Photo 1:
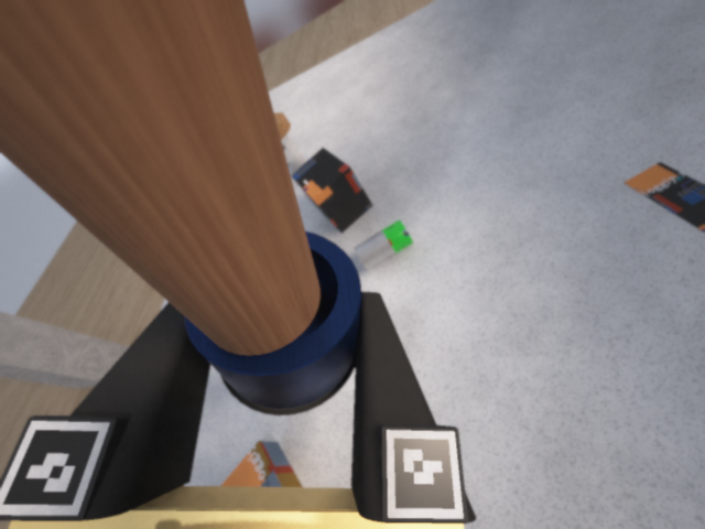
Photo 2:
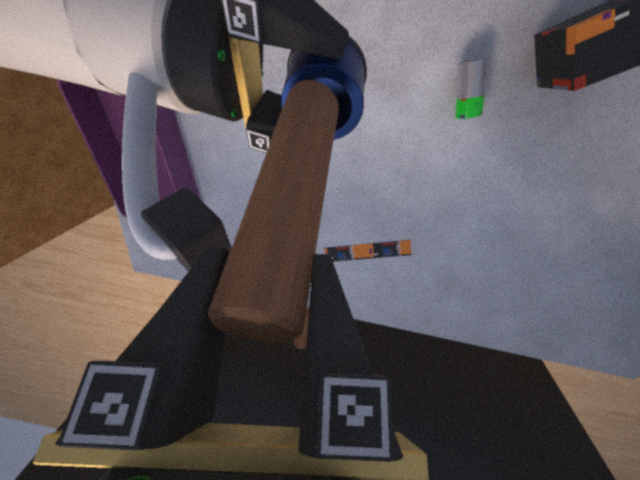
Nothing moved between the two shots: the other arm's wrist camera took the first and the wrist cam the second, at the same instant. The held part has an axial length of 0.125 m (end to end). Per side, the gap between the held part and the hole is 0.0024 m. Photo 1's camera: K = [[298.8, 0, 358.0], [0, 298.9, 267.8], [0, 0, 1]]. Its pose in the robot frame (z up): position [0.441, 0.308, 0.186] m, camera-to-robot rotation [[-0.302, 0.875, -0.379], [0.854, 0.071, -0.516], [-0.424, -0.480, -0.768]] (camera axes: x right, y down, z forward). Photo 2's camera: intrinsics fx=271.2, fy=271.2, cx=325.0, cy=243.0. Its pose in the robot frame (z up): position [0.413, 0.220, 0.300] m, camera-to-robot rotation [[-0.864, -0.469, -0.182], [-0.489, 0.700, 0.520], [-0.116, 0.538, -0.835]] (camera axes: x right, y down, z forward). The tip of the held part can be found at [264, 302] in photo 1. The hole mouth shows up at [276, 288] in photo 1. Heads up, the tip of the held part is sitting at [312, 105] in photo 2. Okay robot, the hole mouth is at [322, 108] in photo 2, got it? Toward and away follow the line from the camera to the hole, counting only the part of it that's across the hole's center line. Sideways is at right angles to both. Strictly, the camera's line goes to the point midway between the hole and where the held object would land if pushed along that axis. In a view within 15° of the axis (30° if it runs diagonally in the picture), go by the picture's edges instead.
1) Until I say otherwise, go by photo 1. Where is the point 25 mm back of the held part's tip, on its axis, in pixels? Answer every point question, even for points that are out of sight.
[226, 237]
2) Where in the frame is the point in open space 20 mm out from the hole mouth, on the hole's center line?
[260, 237]
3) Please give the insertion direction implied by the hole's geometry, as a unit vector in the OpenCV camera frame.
[-0.05, 0.61, 0.79]
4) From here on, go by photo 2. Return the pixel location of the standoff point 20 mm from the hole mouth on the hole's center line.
[319, 131]
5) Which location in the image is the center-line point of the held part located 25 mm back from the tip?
[305, 132]
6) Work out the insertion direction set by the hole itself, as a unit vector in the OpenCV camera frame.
[0.08, -0.87, 0.48]
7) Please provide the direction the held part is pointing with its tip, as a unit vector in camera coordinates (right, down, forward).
[0.12, -0.83, 0.55]
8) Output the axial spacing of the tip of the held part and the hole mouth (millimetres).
1.8 mm
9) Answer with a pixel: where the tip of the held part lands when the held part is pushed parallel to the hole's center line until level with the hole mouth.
[312, 103]
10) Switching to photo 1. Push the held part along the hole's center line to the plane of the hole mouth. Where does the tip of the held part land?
[265, 305]
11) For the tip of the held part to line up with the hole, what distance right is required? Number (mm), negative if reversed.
3.8
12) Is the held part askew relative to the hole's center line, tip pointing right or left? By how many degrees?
right, 5.4°
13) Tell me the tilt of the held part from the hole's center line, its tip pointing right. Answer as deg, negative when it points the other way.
5.4
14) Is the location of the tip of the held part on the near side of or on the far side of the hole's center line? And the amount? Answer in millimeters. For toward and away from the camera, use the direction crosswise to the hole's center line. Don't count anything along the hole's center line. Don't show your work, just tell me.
near side, 4.2 mm
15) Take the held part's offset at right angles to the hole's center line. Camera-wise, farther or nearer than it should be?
Nearer
